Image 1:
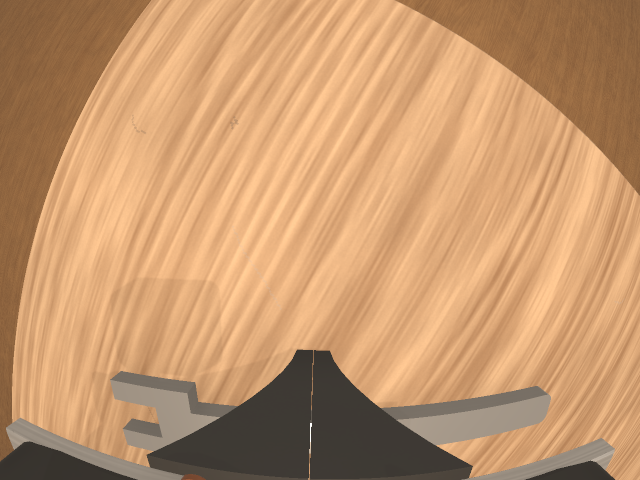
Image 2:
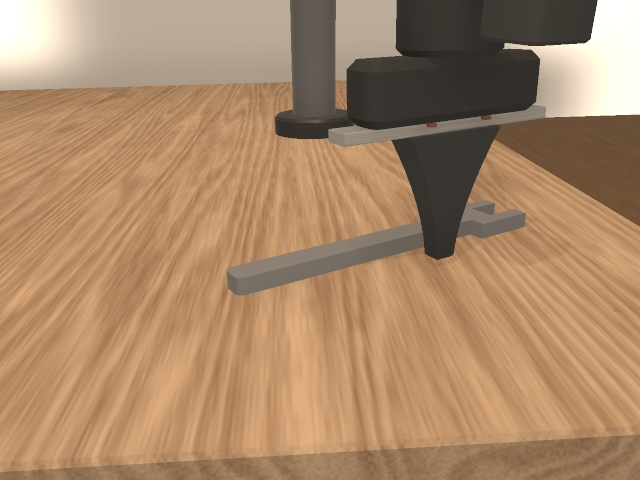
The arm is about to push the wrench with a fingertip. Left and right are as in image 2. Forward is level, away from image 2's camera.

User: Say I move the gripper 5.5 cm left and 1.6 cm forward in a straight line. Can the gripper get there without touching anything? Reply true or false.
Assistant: false
